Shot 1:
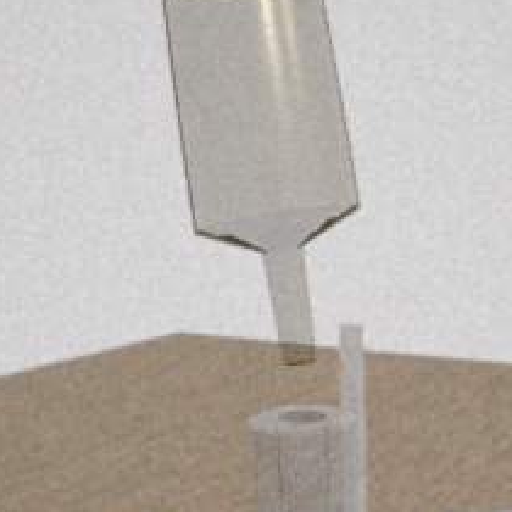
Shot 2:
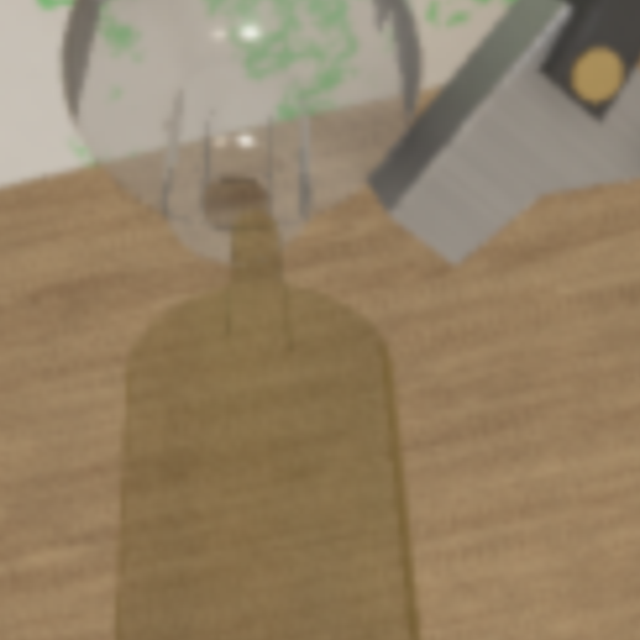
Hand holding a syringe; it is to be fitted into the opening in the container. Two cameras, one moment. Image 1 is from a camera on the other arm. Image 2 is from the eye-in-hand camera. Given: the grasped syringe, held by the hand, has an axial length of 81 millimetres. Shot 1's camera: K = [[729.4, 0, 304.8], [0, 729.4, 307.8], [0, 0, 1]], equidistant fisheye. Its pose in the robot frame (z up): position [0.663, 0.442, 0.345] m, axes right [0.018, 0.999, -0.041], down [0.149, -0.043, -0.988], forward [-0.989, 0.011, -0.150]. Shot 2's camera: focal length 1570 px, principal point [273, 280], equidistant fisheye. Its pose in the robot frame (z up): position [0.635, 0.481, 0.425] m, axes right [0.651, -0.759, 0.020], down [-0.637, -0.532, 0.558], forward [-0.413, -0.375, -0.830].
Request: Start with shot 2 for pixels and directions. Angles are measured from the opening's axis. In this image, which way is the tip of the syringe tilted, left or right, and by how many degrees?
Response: Left, 2 degrees

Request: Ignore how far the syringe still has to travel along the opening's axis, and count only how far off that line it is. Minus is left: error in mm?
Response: 1.5 mm

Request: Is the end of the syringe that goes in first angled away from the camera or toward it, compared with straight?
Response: toward

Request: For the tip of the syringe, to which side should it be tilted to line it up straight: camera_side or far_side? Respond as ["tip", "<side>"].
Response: ["tip", "far_side"]

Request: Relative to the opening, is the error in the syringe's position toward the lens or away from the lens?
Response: Toward the lens

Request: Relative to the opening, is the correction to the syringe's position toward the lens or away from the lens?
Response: Away from the lens
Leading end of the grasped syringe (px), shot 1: [300, 362]
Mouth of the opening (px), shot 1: [301, 416]
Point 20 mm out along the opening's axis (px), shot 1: [293, 231]
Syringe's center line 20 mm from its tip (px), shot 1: [269, 172]
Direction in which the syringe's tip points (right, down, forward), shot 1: [0.16, 0.99, 0.03]
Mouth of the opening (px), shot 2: [236, 204]
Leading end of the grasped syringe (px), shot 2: [255, 228]
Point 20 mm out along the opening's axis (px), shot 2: [230, 365]
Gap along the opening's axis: 6.5 mm
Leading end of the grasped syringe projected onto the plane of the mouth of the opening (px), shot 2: [256, 181]
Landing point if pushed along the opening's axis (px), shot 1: [302, 423]

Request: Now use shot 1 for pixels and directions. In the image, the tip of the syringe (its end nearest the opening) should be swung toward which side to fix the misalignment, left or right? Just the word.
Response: left

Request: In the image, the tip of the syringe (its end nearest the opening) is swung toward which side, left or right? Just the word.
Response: right
